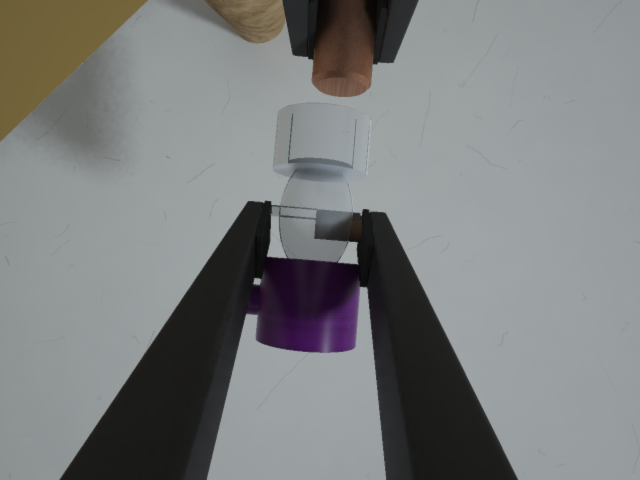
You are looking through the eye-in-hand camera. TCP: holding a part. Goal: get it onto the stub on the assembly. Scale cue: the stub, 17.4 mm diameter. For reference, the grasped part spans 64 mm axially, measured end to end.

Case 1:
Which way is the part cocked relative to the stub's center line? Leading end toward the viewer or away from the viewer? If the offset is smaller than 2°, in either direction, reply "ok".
ok

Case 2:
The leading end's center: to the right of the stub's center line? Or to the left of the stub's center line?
Left

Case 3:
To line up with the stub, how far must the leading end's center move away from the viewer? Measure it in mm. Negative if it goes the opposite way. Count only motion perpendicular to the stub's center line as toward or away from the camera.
0.3
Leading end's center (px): [324, 118]
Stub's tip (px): [340, 87]
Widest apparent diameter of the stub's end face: 50 px
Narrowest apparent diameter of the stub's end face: 19 px
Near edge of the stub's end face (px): [342, 77]
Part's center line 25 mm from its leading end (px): [317, 204]
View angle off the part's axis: 72°
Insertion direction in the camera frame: [0.08, -1.00, 0.05]
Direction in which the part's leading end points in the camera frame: [0.08, -1.00, 0.05]
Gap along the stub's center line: 9.6 mm
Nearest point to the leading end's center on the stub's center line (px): [338, 120]
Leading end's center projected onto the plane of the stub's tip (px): [326, 86]
